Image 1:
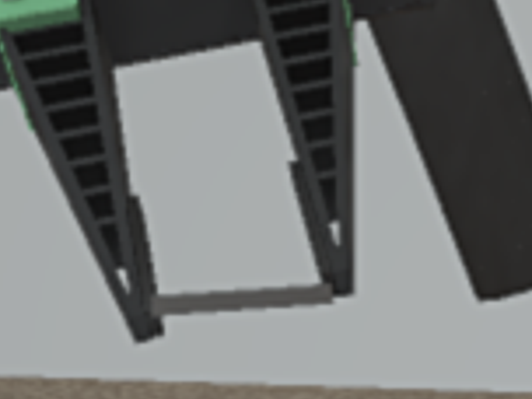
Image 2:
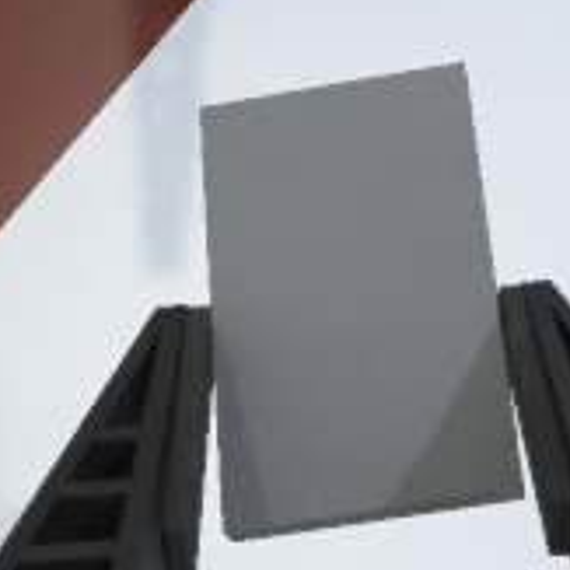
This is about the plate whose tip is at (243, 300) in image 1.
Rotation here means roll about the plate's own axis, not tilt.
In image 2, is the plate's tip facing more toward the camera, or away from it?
Away
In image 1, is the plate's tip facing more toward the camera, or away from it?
Toward
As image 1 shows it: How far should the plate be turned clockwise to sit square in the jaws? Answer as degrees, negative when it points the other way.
-9
